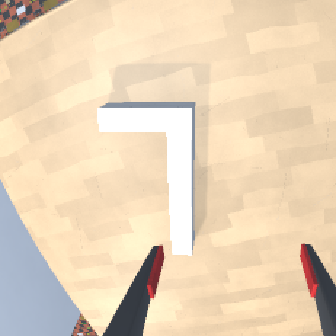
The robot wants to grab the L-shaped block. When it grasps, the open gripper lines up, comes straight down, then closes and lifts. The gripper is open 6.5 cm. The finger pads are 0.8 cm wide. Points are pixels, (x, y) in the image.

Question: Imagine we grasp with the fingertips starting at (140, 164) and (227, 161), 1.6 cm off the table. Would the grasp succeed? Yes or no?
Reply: Yes
